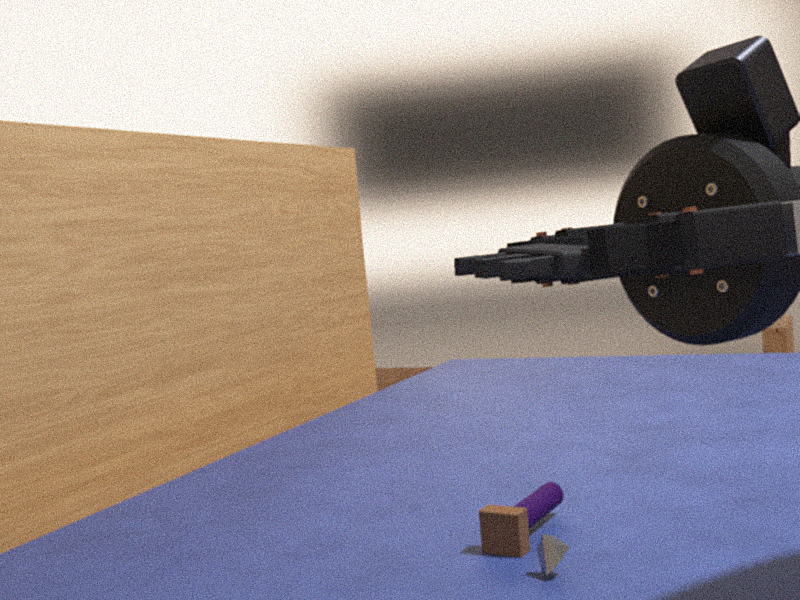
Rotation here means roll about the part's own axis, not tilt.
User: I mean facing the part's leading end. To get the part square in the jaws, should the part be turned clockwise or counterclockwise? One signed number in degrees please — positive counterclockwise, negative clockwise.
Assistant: 8
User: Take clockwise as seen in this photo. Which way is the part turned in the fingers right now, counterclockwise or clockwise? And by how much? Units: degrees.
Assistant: clockwise, 8°
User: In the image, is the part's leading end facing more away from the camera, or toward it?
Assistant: toward
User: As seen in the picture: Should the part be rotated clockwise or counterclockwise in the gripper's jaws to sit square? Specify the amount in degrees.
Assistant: counterclockwise, 8°
